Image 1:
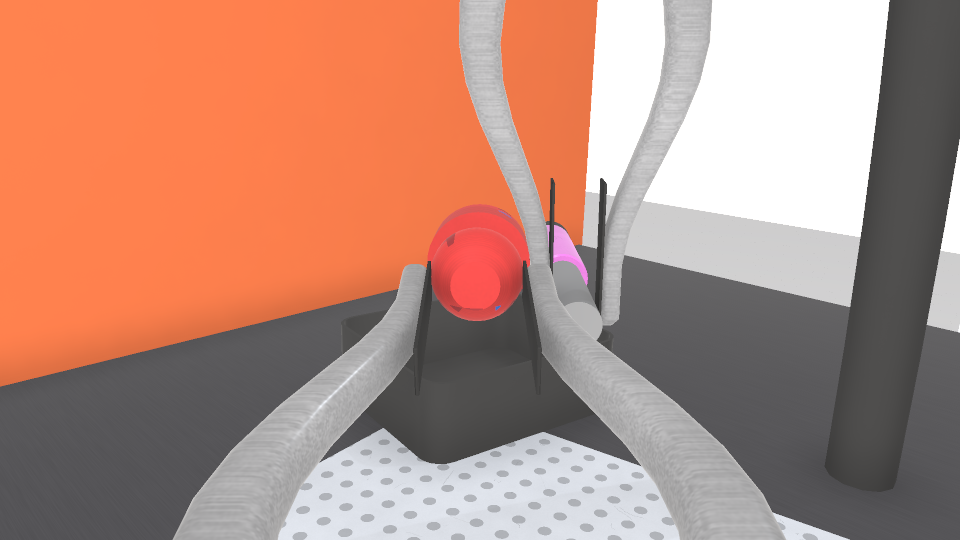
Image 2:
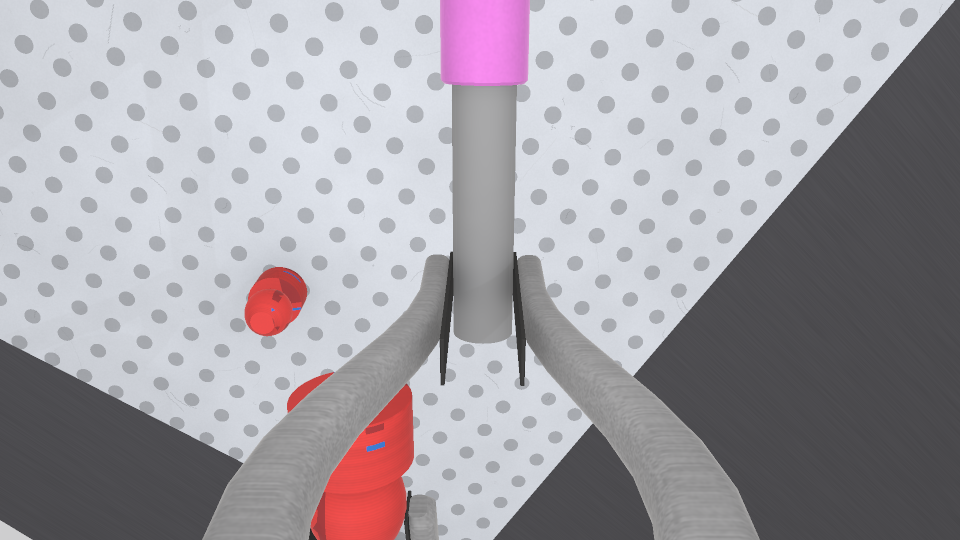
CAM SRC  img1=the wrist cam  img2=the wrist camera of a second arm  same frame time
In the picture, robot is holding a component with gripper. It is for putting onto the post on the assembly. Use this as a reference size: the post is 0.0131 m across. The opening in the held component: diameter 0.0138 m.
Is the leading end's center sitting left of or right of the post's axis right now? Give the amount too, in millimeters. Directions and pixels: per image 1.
Left, 26 mm
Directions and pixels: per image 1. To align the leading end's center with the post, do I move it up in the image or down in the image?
Down
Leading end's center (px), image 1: (480, 251)
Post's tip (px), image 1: (578, 325)
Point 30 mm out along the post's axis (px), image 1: (591, 363)
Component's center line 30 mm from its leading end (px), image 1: (476, 279)
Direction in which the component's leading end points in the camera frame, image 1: [0.03, -0.23, 0.97]
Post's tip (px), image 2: (482, 331)
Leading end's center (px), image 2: (350, 396)
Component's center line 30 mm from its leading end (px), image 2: (358, 521)
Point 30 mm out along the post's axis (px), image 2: (482, 448)
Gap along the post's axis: 5 mm
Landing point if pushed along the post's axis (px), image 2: (348, 373)
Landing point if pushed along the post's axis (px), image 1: (480, 247)
